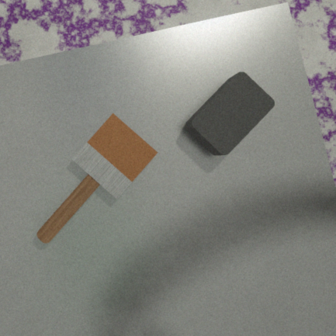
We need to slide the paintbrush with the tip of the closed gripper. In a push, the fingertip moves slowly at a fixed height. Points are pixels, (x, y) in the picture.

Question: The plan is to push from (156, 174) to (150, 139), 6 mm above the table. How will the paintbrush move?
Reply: It slides, and turns counterclockwise by about 15° (seen from above).
